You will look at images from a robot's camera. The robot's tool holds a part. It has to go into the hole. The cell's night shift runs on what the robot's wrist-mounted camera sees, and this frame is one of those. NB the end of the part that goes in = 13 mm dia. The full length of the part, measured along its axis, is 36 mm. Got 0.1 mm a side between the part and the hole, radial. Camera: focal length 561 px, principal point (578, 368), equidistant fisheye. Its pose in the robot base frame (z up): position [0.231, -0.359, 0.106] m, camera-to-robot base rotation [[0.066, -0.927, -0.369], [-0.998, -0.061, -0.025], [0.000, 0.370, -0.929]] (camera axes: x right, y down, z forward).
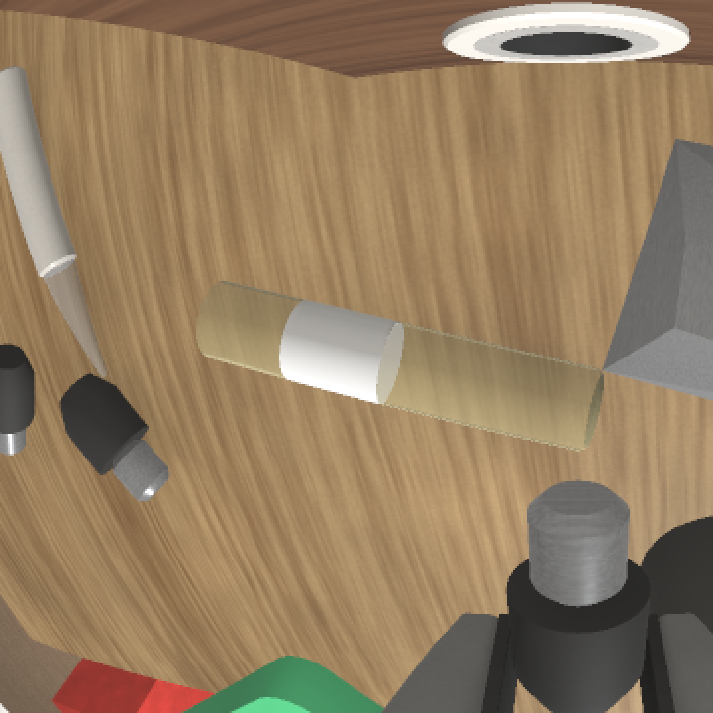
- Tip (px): (578, 497)
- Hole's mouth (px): (566, 44)
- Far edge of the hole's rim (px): (566, 55)
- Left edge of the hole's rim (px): (500, 47)
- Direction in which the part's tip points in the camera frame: [0.00, -0.96, -0.27]
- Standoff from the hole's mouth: 5.18 cm
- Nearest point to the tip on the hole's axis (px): (571, 495)
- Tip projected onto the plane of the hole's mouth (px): (574, 44)

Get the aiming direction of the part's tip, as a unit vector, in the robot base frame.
[0.99, 0.07, -0.11]

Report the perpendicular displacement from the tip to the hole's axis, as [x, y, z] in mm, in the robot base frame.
[-0.1, 0.8, -0.3]

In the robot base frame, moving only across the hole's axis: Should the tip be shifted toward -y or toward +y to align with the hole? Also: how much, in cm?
+y, 0.08 cm

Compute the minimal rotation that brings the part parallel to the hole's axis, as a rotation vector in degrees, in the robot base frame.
[0, -6, 0]

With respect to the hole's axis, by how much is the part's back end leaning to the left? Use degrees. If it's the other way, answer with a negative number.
0

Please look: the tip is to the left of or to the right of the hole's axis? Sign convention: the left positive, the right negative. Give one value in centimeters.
-0.08

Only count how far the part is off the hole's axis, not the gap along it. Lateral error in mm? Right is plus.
0.8 mm

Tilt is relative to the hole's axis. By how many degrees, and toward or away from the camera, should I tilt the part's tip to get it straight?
6 degrees, toward the camera.
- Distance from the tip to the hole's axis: 0.09 cm
